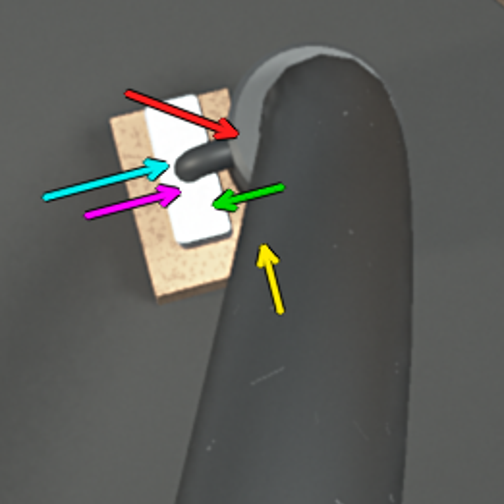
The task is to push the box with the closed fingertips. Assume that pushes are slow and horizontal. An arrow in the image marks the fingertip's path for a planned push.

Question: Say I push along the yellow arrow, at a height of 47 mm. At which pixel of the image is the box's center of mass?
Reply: (191, 202)

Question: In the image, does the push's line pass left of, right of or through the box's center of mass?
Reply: Right of it

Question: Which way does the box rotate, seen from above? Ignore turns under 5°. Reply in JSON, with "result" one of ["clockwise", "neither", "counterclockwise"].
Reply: {"result": "counterclockwise"}
